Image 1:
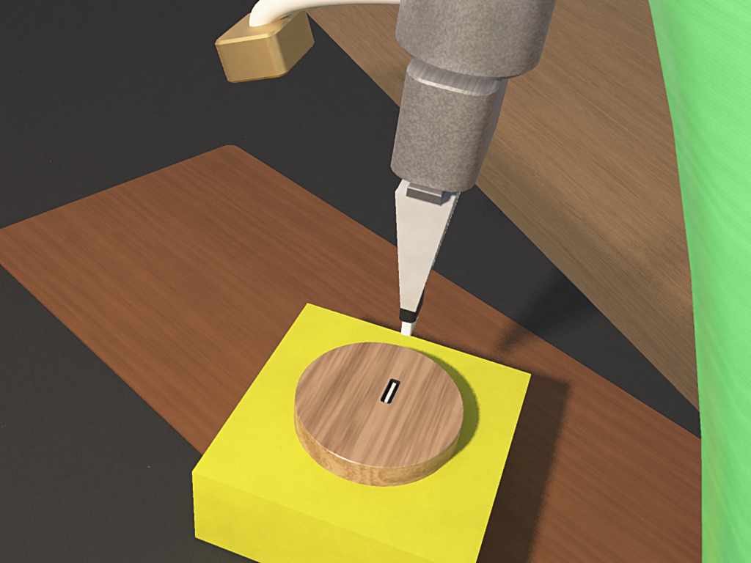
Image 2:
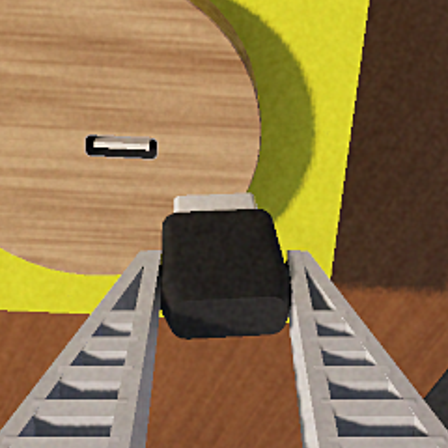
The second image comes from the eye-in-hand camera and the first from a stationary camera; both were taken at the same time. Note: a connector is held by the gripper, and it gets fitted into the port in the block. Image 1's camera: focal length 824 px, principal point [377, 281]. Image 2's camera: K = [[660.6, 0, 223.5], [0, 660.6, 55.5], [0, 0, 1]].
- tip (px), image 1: [409, 326]
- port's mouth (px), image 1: [390, 391]
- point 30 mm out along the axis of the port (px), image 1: [396, 357]
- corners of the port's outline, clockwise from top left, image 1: [390, 378], [401, 381], [390, 404], [379, 400]
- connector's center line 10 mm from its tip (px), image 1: [410, 313]
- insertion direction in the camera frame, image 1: [-0.11, 0.78, 0.62]
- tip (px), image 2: [214, 204]
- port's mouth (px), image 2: [121, 147]
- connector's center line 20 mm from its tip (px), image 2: [220, 245]
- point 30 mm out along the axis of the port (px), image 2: [105, 199]
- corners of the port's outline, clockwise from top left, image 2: [85, 135], [157, 138], [156, 158], [85, 155]
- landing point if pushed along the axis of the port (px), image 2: [215, 148]
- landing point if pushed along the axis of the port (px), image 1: [403, 361]
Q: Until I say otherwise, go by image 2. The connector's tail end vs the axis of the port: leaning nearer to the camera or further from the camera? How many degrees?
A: 4 degrees nearer
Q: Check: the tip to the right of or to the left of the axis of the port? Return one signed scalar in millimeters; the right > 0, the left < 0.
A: 29.4
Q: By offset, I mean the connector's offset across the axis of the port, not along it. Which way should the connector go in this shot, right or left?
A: It should go left.
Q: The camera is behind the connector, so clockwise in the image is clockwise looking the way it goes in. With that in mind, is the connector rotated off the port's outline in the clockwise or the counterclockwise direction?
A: It's rotated off in the counterclockwise direction.
